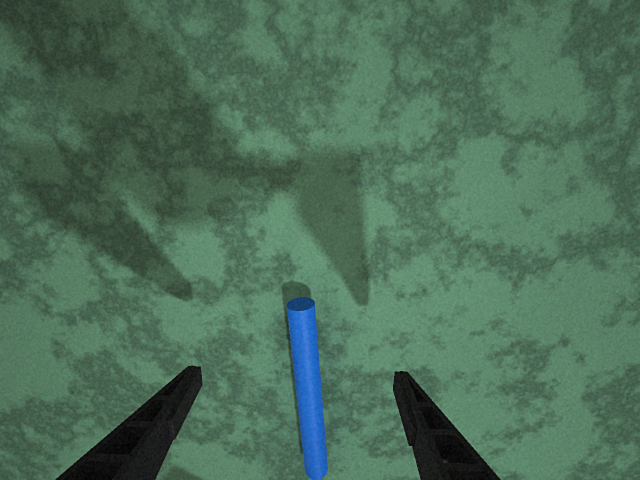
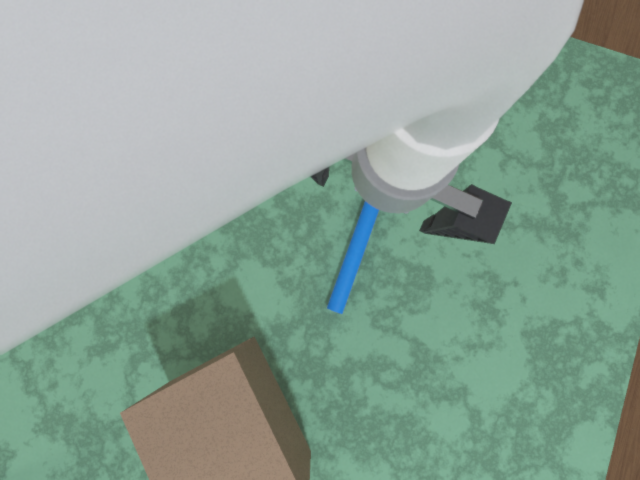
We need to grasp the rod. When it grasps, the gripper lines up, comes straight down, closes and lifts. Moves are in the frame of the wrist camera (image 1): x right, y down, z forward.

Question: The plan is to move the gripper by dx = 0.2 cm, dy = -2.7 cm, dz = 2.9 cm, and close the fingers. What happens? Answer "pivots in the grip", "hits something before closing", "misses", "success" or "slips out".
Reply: success
